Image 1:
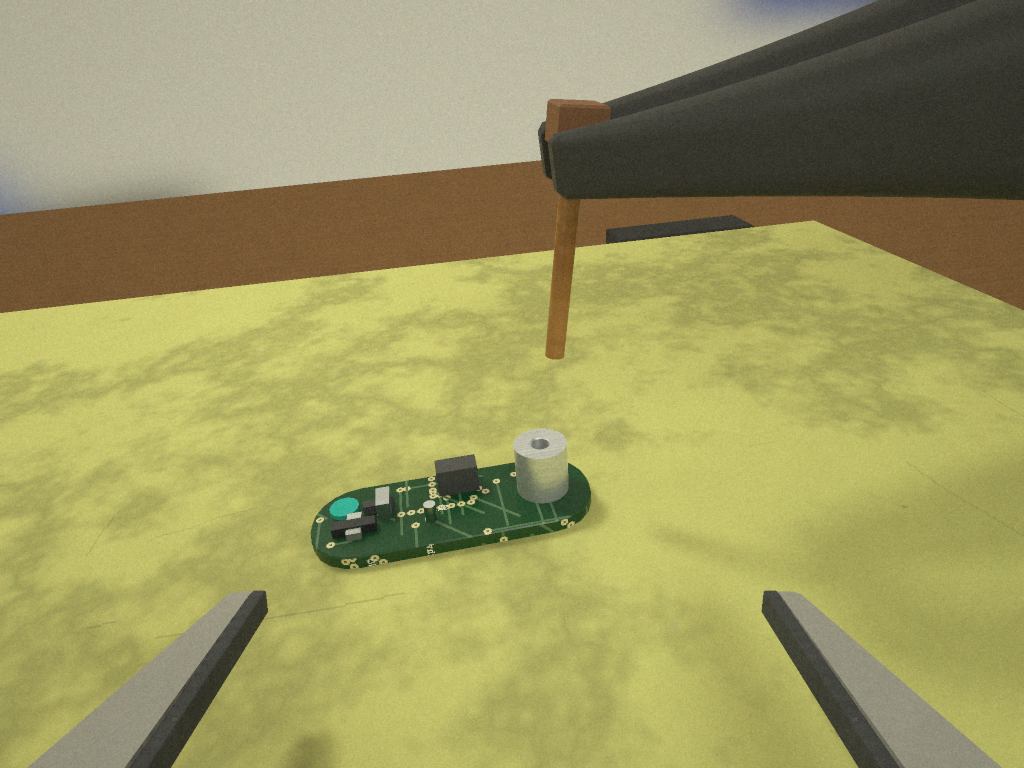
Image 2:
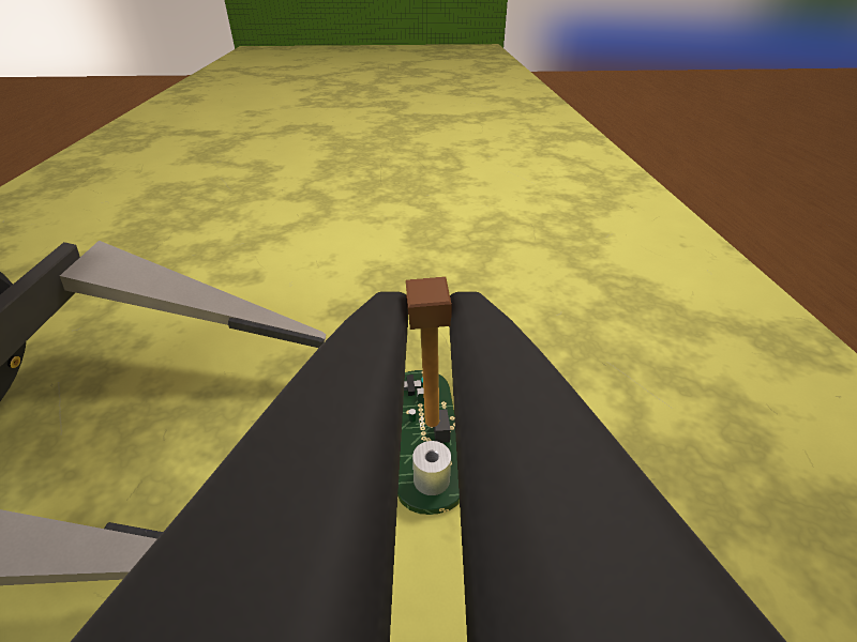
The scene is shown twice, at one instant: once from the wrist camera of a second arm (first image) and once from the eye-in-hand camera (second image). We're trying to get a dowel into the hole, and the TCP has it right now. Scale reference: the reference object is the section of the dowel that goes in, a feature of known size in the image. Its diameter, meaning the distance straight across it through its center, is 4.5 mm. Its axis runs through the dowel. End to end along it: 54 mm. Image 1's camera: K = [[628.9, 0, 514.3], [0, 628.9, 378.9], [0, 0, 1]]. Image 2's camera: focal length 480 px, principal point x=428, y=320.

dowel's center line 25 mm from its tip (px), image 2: x=430, y=370
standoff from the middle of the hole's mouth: 0.0241 m
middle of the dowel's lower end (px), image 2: x=432, y=421
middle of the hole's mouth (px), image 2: x=431, y=456
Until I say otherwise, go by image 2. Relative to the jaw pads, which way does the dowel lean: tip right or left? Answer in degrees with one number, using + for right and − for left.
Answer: 1
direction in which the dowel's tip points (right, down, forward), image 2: [0.03, 0.71, 0.70]
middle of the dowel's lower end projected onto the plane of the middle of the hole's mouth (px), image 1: x=558, y=441
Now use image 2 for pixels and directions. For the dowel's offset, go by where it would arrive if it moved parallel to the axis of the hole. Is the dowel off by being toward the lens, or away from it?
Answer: Toward the lens, 4.7 mm.
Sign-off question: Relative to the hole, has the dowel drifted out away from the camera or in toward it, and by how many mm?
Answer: In toward the camera, 4.7 mm
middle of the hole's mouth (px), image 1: x=540, y=443
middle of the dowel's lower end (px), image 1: x=554, y=355
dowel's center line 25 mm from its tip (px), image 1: x=564, y=251
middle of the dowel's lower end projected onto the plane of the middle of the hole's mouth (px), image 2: x=432, y=467
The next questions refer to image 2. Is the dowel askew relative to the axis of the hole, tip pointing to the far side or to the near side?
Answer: far side
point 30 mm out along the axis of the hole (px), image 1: x=532, y=334
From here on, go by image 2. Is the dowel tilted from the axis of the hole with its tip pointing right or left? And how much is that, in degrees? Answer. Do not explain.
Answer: right, 1°
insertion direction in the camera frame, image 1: [0.07, 0.88, 0.47]
